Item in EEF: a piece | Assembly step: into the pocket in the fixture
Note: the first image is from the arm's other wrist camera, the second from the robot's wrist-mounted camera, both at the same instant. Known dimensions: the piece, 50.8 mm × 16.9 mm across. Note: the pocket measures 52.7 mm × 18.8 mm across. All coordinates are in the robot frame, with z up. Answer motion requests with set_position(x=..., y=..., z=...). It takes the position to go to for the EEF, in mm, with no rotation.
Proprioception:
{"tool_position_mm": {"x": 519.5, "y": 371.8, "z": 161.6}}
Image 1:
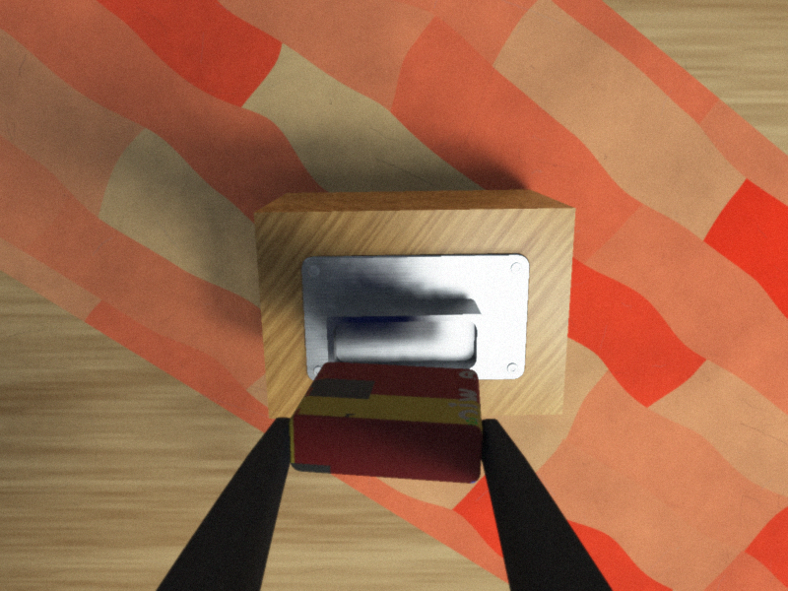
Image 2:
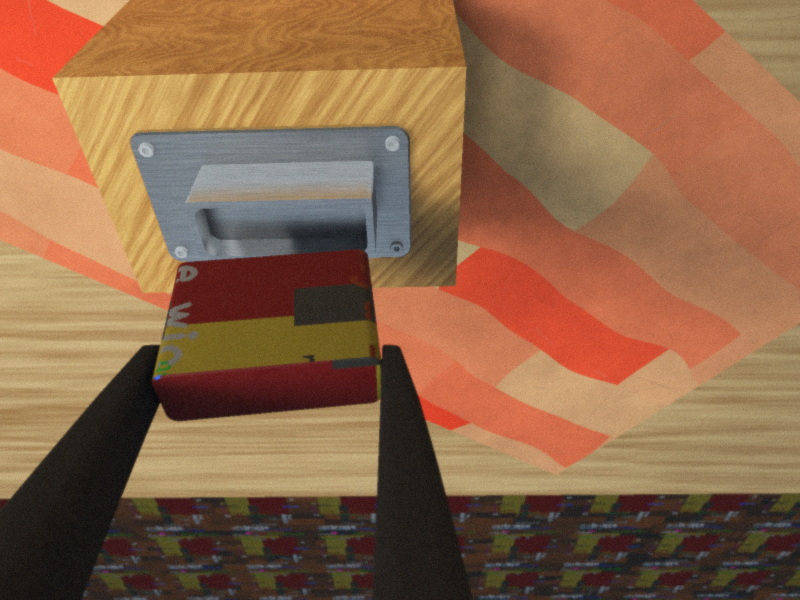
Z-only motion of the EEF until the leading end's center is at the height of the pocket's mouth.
set_position(x=519.5, y=371.8, z=133.7)
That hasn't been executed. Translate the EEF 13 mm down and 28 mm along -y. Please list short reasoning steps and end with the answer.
Now at {"x": 519.5, "y": 371.8, "z": 161.6}
Move by {"x": 0.0, "y": -28.0, "z": -13.0}
x: 519.5 + 0.0 = 519.5
y: 371.8 - 28.0 = 343.8
z: 161.6 - 13.0 = 148.6
Answer: set_position(x=519.5, y=343.8, z=148.6)
